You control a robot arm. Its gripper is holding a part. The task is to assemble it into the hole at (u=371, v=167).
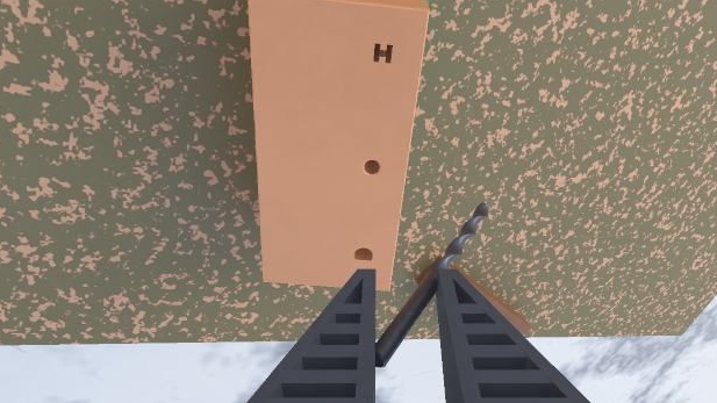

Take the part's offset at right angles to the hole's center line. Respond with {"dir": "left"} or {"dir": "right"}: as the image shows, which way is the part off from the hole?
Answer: {"dir": "right"}

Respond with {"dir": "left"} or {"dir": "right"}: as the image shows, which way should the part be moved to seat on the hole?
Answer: {"dir": "left"}

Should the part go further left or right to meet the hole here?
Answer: left

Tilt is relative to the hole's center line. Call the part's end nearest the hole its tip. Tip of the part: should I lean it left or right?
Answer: Left.

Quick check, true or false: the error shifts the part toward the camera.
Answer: False

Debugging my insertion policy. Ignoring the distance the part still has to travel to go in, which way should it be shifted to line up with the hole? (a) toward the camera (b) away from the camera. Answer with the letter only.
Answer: a

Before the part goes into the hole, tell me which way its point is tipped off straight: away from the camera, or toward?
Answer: Away

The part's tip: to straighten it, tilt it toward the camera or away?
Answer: Toward, by 7°.
